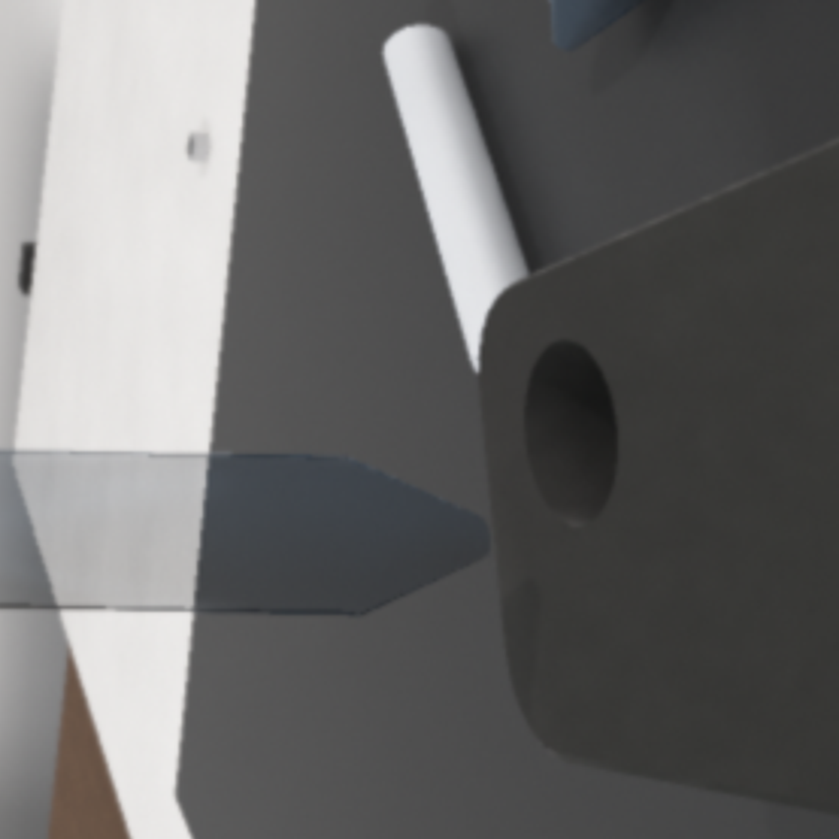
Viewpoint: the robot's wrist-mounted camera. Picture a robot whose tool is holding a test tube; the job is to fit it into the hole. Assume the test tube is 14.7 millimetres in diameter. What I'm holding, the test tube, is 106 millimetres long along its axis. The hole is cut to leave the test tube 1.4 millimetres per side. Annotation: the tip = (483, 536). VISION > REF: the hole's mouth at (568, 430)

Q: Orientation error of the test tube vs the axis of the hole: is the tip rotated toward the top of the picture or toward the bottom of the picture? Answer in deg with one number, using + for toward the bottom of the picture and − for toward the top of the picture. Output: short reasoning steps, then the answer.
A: Tip at (483, 536)
30 mm back along its center line: (183, 530)
If it were straight, that would be at (188, 508)
The difference has a component of 23.8 px toward the bottom of the picture
At about 10.83 px/mm, that's 23.8 / 10.83 = 2.2 mm
Its back end leans asin(2.2 / 30) = 4° that way, so its tip points toward the top of the picture
=> -4

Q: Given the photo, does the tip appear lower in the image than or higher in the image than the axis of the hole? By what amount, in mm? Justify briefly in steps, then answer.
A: Tip at (483, 536), hole at (568, 430)
Gap along the axis ≈ 6.9 mm
Pushed straight in, it lands at (550, 542)
Its miss has a component of 115.2 px toward the bottom of the picture
Scale that way ≈ 10.74 px/mm
Offset = 115.2 / 10.74 = 10.7 mm
=> Lower, 10.7 mm

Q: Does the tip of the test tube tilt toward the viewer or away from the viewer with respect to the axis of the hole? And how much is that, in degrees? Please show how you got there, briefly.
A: Tip at (483, 536)
30 mm back along its center line: (183, 530)
If it were straight, that would be at (188, 508)
The difference has a component of 5.9 px away from the viewer
At about 2.76 px/mm, that's 5.9 / 2.76 = 2.1 mm
Its back end leans asin(2.1 / 30) = 4° that way, so its tip points toward the viewer
=> Toward, 4°

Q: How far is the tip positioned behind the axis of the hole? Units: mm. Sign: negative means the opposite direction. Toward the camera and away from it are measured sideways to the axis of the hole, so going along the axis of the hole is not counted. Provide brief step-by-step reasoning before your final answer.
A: Tip at (483, 536), hole at (568, 430)
Gap along the axis ≈ 6.9 mm
Pushed straight in, it lands at (550, 542)
Its miss has a component of 25.0 px away from the viewer
Scale that way ≈ 5.25 px/mm
Offset = 25.0 / 5.25 = 4.8 mm
=> 4.8

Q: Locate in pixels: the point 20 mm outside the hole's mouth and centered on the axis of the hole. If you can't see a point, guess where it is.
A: (371, 411)

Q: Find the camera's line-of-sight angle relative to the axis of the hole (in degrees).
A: 61°

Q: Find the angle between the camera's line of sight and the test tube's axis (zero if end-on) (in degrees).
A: 69°
